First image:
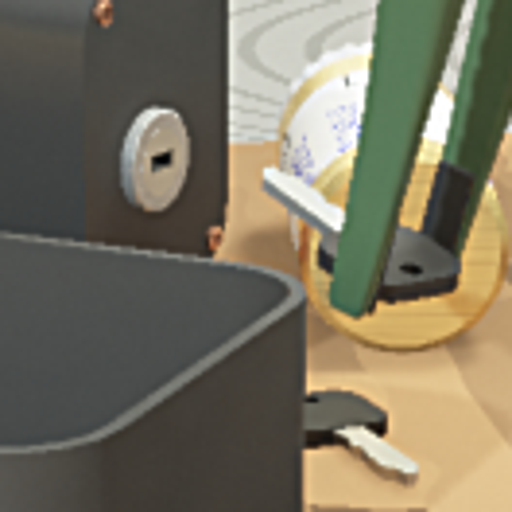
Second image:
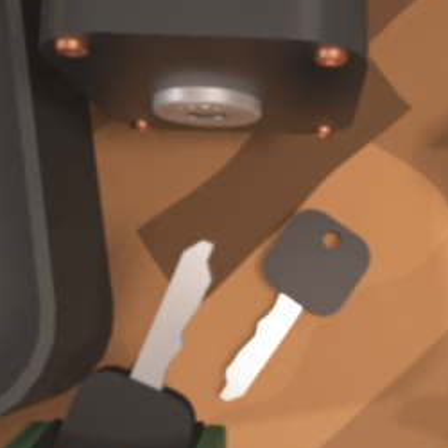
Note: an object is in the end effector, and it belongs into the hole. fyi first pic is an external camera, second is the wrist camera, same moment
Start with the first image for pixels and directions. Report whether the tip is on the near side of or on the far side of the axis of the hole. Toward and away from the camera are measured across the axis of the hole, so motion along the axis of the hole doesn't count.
far side
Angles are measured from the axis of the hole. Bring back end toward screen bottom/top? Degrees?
Toward screen top, 18°
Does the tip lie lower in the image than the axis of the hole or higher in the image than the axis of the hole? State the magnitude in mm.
0.9 mm higher
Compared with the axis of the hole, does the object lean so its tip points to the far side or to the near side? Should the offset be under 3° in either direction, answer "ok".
far side
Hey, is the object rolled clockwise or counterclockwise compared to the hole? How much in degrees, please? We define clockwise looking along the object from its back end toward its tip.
2° counterclockwise
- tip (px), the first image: (267, 174)
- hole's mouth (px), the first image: (161, 161)
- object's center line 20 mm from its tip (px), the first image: (333, 222)
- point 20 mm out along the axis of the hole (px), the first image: (256, 177)
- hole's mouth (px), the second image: (207, 115)
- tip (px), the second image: (209, 242)
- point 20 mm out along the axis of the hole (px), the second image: (202, 233)
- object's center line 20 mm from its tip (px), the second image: (162, 350)
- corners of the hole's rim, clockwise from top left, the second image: (186, 112), (225, 113), (227, 117), (189, 116)
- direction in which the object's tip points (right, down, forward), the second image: [0.41, -0.91, -0.09]
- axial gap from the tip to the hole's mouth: 21.5 mm
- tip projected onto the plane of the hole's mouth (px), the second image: (214, 114)
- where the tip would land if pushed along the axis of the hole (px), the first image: (165, 156)
